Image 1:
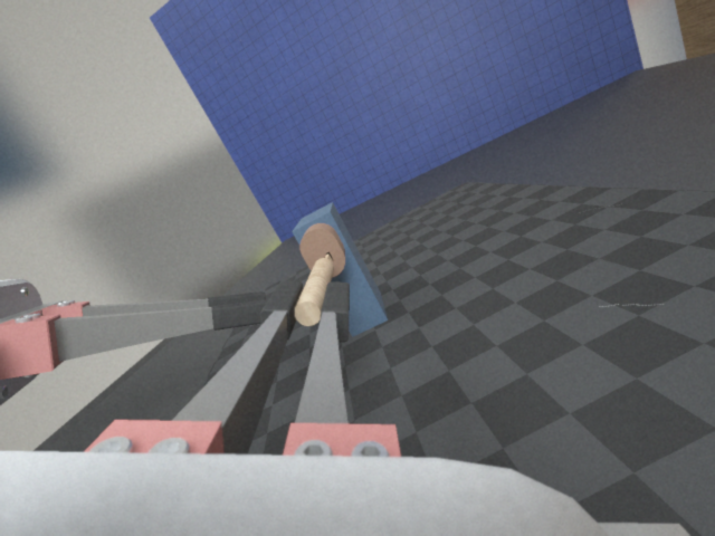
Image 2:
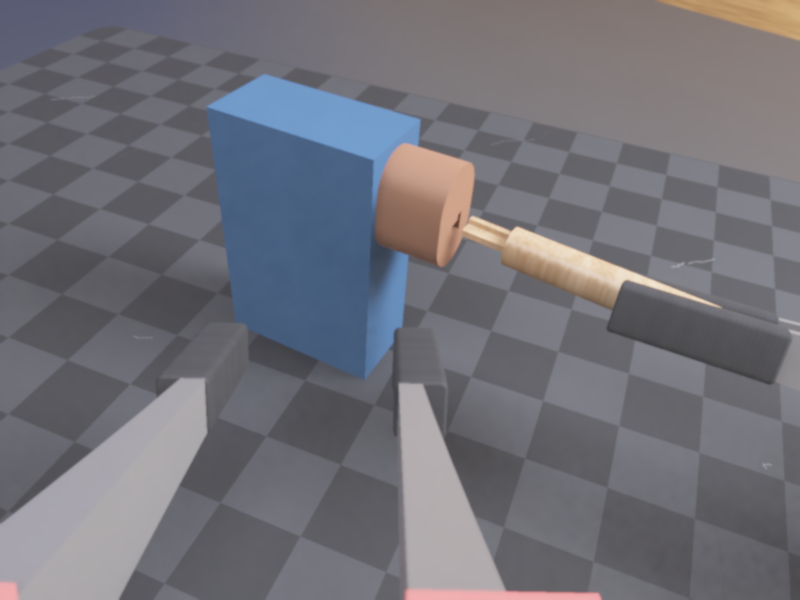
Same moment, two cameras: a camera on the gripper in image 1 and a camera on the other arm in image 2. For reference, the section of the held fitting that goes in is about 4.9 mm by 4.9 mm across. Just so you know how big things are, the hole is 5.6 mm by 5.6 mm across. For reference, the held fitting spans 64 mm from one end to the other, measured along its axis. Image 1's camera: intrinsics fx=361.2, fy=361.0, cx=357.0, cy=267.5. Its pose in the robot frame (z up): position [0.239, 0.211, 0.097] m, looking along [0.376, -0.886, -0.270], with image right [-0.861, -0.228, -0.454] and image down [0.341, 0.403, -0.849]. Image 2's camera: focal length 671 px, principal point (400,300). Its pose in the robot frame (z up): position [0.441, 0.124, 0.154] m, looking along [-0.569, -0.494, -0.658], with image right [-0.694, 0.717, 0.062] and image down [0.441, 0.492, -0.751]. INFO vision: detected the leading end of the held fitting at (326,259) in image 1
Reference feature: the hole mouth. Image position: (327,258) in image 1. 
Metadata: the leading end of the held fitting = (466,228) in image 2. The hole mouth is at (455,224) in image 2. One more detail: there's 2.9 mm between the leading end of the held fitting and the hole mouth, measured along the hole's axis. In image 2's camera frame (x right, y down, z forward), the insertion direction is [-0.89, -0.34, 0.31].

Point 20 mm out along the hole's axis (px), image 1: (325,269)
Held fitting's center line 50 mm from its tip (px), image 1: (313,298)
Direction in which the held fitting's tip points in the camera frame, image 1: [0.03, -0.33, 0.94]
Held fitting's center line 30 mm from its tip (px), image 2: (576,273)
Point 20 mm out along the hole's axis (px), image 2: (529,249)
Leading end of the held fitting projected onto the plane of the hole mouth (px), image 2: (455,224)
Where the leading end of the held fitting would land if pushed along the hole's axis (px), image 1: (327,258)
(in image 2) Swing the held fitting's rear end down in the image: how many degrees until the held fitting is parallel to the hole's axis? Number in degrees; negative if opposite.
-3.3
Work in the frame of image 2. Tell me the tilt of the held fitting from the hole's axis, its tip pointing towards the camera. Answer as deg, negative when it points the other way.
-3.2
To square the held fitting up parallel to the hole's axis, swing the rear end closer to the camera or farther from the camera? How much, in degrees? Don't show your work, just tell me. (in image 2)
Farther, 3.2°
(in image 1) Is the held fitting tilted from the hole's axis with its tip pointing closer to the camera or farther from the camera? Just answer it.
Closer
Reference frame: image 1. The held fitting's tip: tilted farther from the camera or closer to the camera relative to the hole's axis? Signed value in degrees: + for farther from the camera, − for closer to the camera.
-3.4
